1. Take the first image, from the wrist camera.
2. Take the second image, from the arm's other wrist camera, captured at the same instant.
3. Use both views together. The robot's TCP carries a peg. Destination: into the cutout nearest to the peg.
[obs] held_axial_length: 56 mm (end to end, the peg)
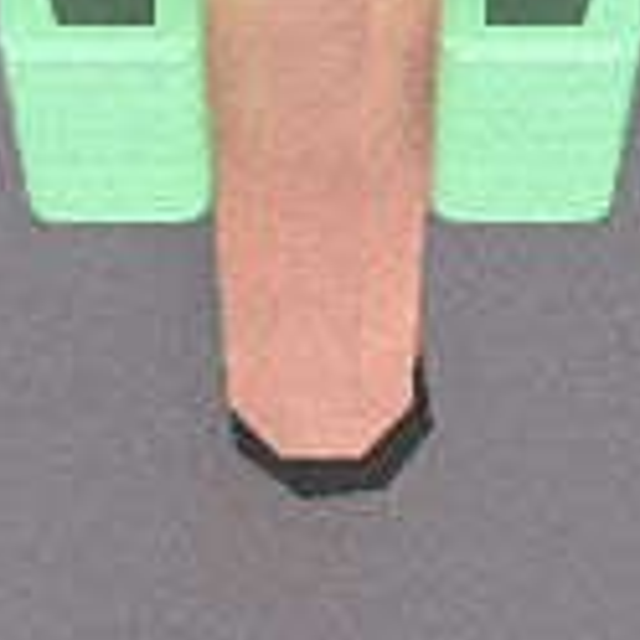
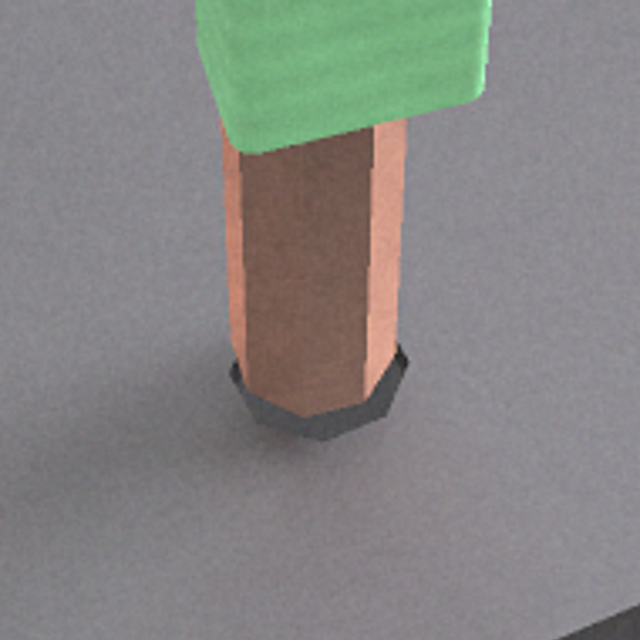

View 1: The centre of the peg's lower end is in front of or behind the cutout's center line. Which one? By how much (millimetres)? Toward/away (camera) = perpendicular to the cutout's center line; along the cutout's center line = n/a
0.2 mm behind
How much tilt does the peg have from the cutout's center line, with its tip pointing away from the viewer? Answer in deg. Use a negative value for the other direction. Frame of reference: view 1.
3
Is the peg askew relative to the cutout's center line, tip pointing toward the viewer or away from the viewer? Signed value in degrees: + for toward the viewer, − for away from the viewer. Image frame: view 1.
-3
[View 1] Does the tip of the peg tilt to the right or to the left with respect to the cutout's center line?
right
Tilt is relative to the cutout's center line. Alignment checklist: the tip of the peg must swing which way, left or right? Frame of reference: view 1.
left
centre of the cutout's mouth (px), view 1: (329, 399)
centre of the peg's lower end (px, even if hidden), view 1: (320, 373)
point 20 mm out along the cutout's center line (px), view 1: (375, 228)
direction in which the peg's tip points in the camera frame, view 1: [0.00, 0.19, 0.98]
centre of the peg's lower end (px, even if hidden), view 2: (312, 352)
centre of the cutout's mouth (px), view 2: (319, 367)
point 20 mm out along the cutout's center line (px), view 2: (298, 88)
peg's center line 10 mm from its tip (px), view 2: (312, 232)
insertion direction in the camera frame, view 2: [0.06, 0.47, 0.88]
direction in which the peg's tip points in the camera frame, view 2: [0.01, 0.40, 0.92]
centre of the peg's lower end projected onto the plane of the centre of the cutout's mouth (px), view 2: (314, 378)
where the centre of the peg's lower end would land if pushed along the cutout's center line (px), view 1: (315, 390)
